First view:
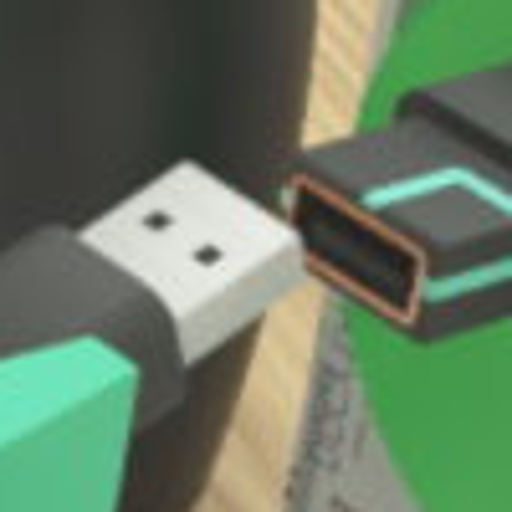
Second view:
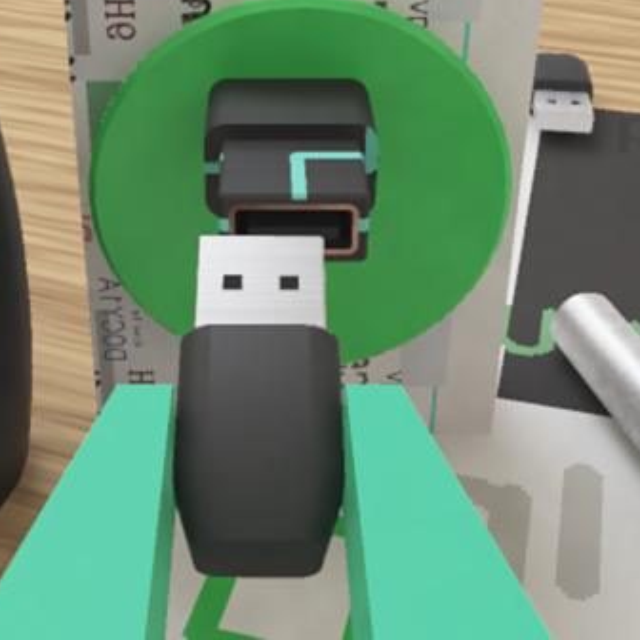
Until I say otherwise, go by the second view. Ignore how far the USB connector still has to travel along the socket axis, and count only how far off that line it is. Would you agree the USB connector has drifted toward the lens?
Yes
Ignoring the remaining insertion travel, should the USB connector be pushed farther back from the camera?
Yes.
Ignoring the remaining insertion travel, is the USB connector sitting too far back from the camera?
No.
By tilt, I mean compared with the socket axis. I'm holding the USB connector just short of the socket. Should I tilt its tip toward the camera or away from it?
Away from the camera.
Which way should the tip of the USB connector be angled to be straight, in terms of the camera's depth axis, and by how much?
Away from the camera, 21°
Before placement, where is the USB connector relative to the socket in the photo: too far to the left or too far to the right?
It's too far to the left.
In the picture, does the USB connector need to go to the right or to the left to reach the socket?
It needs to go to the right.
